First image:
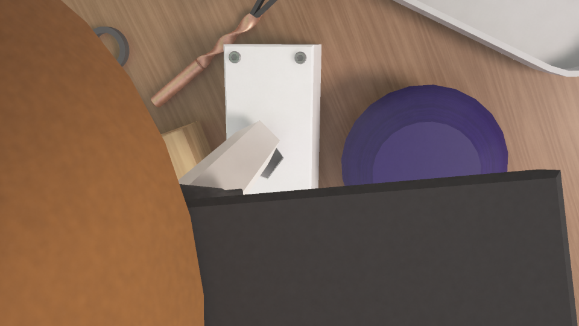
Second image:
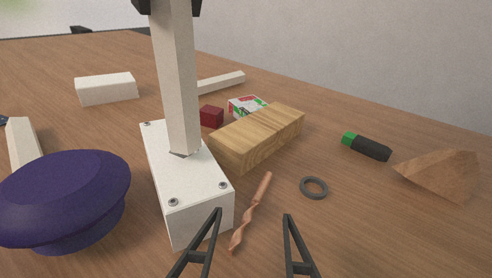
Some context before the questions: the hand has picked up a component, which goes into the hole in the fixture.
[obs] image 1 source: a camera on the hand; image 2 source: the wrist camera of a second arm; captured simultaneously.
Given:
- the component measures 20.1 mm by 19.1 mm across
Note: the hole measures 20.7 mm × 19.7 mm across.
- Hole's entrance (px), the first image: [260, 156]
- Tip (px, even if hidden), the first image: [257, 143]
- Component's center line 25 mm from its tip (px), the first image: [242, 158]
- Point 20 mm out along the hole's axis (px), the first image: [249, 168]
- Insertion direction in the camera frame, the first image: [0.16, -0.26, 0.95]
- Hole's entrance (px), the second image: [184, 148]
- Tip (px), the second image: [186, 147]
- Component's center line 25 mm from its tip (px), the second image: [182, 113]
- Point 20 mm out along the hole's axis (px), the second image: [181, 124]
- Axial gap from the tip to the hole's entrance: 7.1 mm
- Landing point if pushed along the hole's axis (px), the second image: [187, 155]
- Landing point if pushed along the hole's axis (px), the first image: [260, 139]
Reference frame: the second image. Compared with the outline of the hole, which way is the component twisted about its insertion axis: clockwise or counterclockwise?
It's twisted counterclockwise.
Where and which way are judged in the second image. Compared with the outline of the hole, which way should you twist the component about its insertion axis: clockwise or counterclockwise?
Twist it clockwise.
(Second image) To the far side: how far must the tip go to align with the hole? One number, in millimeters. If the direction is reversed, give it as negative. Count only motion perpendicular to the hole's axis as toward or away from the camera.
7.9
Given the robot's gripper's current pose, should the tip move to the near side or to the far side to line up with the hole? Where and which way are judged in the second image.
Far side
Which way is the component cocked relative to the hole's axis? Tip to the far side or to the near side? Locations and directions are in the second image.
Near side
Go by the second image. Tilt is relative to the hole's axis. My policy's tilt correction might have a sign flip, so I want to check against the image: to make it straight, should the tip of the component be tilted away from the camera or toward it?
The tip should be tilted away from the camera.
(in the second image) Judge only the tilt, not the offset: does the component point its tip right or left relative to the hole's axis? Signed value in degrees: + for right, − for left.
1
